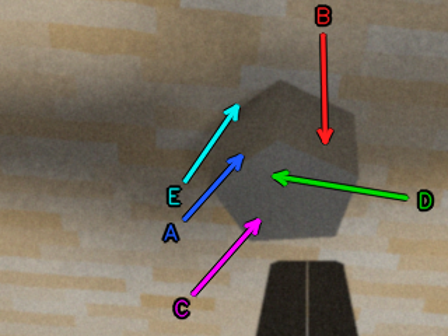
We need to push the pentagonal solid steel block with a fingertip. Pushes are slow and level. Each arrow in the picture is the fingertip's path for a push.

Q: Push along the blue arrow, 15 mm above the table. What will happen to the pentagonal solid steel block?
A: It slides, and turns clockwise by about 25° (seen from above).
